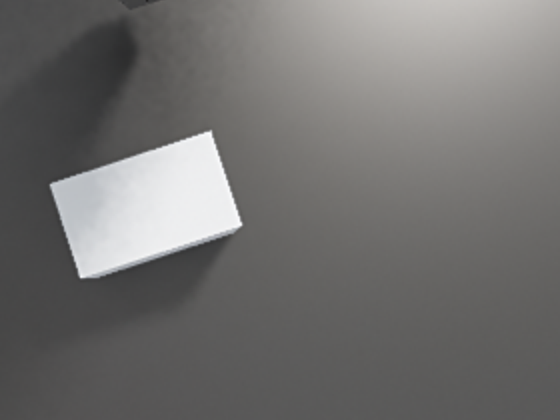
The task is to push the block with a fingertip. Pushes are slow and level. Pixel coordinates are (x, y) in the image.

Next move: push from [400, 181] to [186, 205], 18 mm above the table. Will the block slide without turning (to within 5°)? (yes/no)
yes
